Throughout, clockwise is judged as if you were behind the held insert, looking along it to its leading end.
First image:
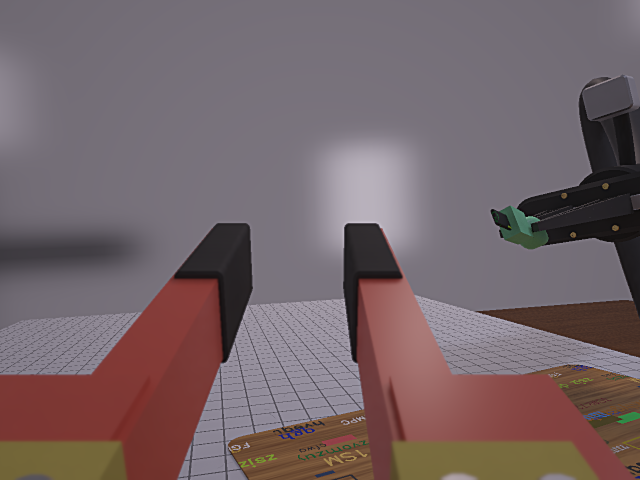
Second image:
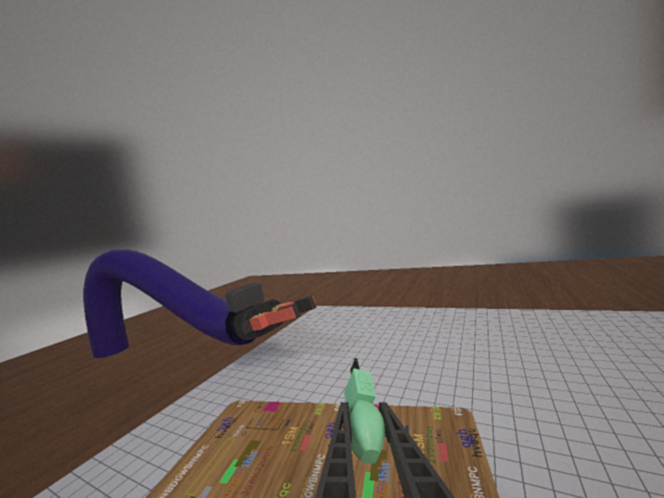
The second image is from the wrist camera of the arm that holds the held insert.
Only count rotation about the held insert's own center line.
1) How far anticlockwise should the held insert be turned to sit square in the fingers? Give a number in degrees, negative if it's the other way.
17
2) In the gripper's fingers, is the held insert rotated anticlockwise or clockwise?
clockwise
